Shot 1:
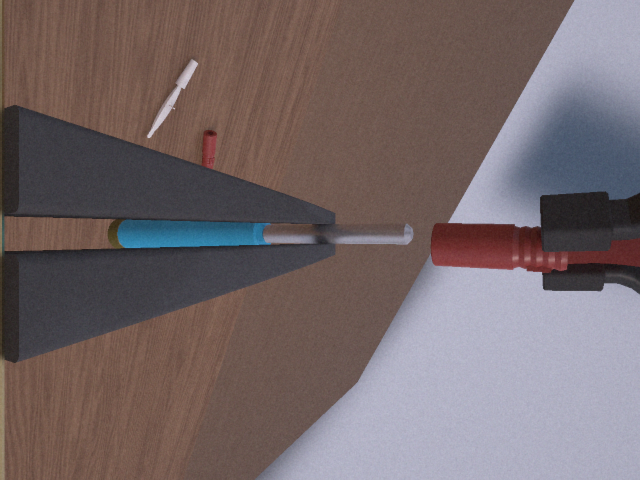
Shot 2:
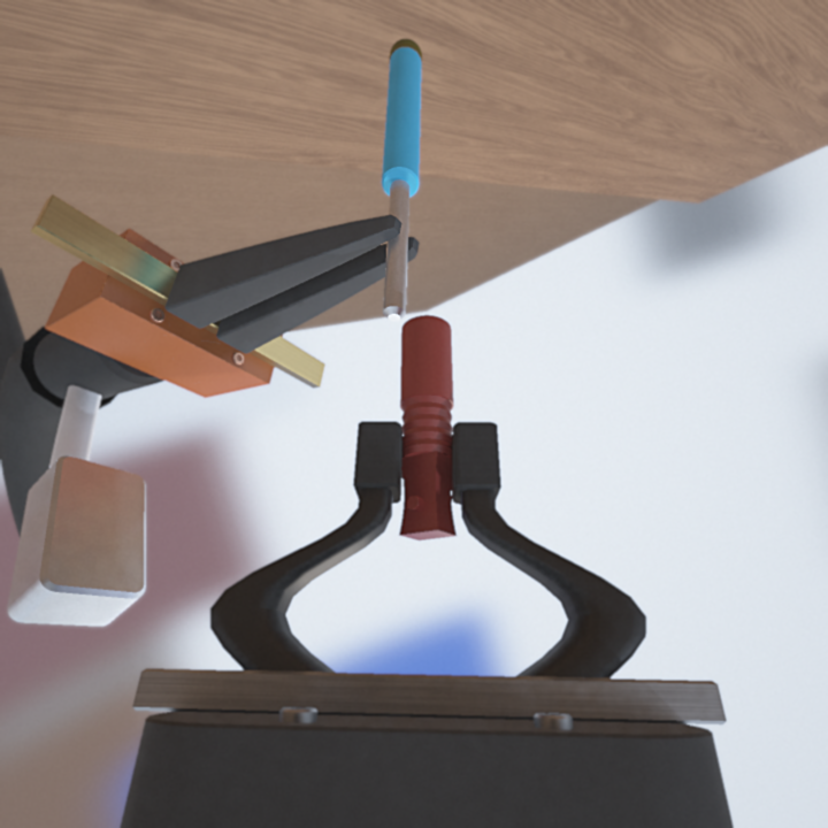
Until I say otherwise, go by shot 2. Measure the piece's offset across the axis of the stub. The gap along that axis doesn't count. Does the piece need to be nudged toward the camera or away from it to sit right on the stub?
Away from it
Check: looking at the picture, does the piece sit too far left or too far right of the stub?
Too far right
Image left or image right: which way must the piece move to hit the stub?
Image left
